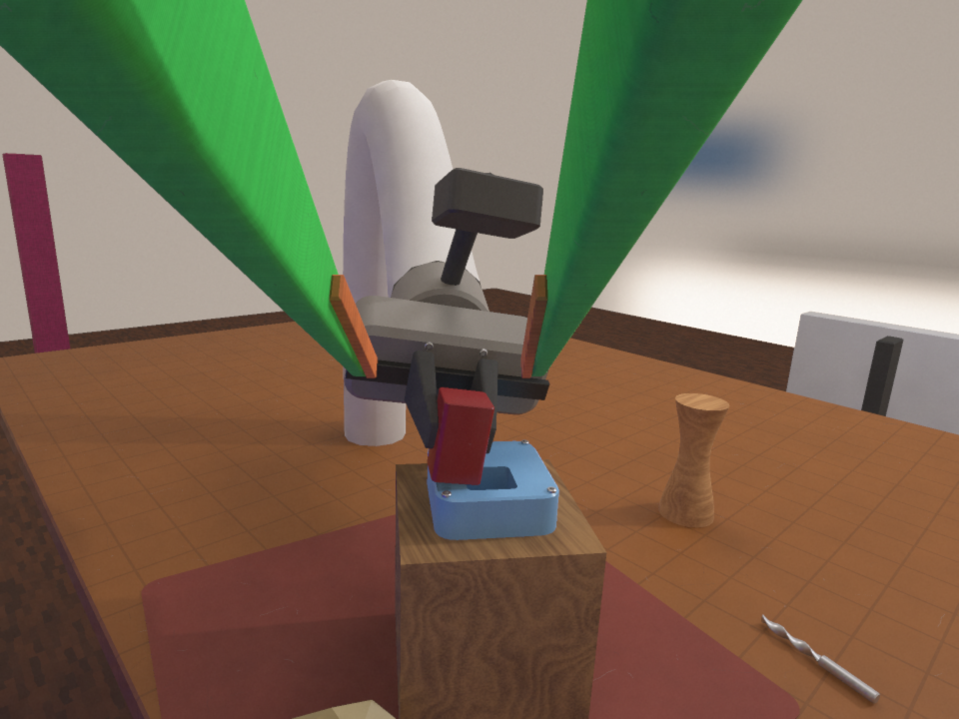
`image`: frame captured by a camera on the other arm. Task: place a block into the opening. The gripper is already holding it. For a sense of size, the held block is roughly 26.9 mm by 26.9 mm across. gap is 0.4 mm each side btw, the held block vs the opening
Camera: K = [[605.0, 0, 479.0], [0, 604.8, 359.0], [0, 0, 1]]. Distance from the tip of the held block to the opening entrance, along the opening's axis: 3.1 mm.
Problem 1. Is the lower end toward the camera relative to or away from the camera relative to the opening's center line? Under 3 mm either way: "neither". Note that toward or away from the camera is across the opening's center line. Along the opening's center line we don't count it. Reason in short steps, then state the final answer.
Lower end at [452, 473], opening at [489, 477]
Gap along the axis ≈ 3.1 mm
Pushed straight in, it lands at [452, 478]
Its miss has a component of 1.6 px toward the camera
Scale that way ≈ 0.82 px/mm
Offset = 1.6 / 0.82 = 2.0 mm
So: neither
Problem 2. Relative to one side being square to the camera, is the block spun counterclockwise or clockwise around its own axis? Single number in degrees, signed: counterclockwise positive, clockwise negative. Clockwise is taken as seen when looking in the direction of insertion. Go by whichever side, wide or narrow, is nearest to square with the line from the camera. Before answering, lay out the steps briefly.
Across its lower end, its midline runs from [429, 471] to [475, 474]
Square to the camera, that would run from [429, 469] to [475, 477]
So it's rolled about 13° counterclockwise
So: 13
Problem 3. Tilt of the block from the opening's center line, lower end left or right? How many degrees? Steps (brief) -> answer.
Lower end at [452, 473]
30 mm back along its center line: [461, 422]
If it were straight, that would be at [454, 422]
The difference has a component of 7.5 px right
At about 1.85 px/mm, that's 7.5 / 1.85 = 4.1 mm
Its back end leans asin(4.1 / 30) = 8° that way, so its lower end points left
So: Left, 8°
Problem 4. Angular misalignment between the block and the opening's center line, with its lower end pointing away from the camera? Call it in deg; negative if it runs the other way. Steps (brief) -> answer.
If it were straight, the block would be seen about 64° from end-on
It's seen about 65° from end-on
Its back end leans 65 - 64 = 1° away from the camera, so its lower end points toward the camera
So: -1
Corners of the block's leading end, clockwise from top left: [427, 461], [471, 464], [479, 485], [432, 482]
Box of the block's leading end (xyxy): [427, 461, 479, 485]
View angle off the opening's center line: 63°
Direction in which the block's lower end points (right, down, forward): [-0.17, 0.96, 0.24]
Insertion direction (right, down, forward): [-0.04, 0.96, 0.27]
